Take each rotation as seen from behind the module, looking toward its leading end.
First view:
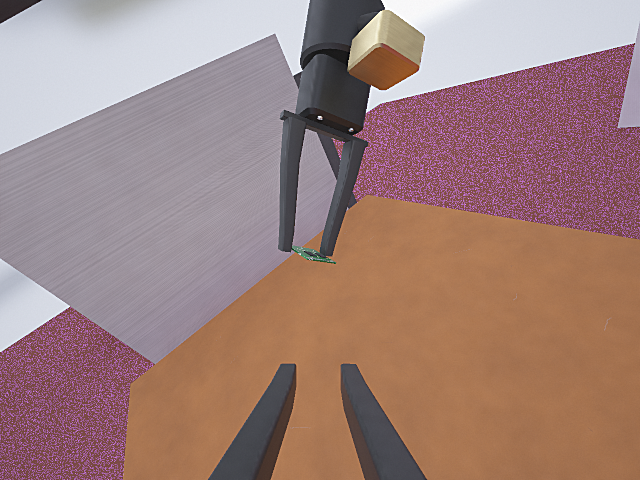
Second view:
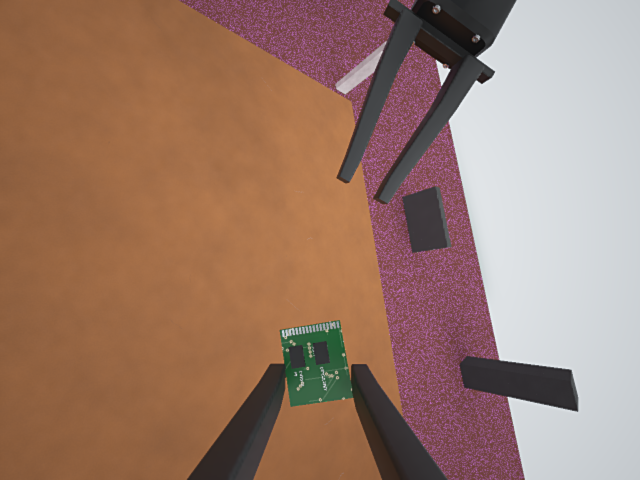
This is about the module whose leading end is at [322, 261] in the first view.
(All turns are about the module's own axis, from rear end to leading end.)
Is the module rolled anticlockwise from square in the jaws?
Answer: yes
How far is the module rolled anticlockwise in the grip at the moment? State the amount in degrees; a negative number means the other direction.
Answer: 5
